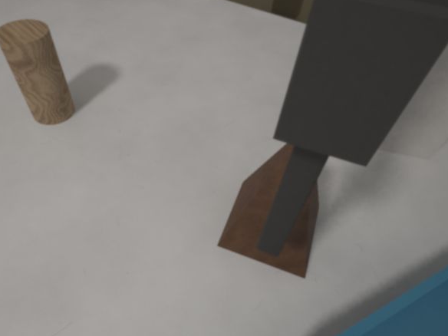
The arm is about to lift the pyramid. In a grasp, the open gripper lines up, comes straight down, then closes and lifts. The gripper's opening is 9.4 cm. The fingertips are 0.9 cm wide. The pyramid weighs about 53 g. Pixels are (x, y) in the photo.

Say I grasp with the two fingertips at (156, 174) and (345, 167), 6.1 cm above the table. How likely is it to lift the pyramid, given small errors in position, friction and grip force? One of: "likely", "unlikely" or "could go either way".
could go either way
